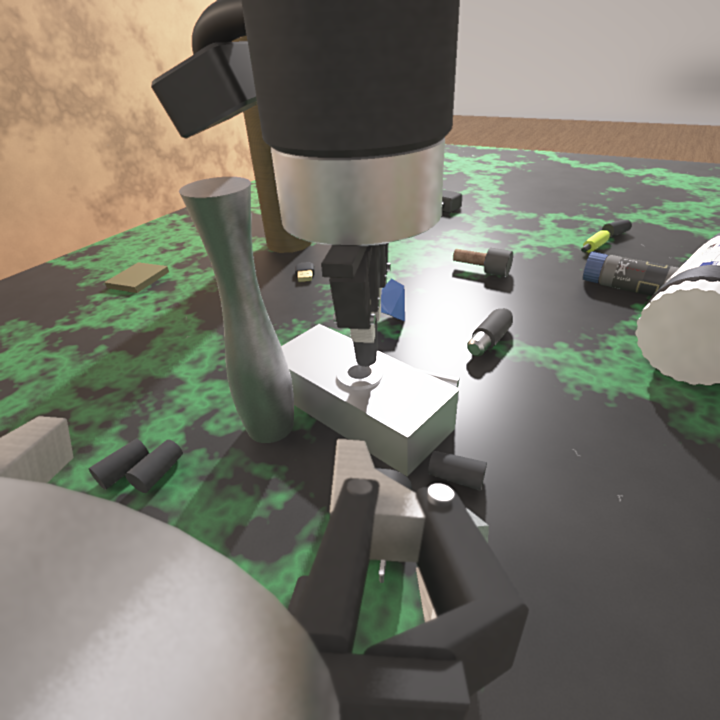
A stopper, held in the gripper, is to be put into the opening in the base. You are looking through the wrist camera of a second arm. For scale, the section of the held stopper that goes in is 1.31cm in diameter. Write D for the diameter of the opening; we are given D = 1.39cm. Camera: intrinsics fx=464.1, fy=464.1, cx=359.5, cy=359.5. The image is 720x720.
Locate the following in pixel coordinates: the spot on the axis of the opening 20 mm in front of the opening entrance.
(357, 341)
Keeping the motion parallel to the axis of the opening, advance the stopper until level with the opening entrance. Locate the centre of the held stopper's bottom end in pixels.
(366, 370)
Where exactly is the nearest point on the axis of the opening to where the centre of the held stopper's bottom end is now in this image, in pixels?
(359, 360)
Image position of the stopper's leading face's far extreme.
(365, 352)
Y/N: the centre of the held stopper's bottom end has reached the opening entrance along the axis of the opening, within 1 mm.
no
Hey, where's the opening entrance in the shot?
(359, 371)
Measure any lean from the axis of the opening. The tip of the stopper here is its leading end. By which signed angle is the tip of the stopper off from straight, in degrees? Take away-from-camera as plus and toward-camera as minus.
+5°
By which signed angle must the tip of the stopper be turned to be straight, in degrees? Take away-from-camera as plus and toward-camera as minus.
-5°
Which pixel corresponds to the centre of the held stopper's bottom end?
(366, 359)
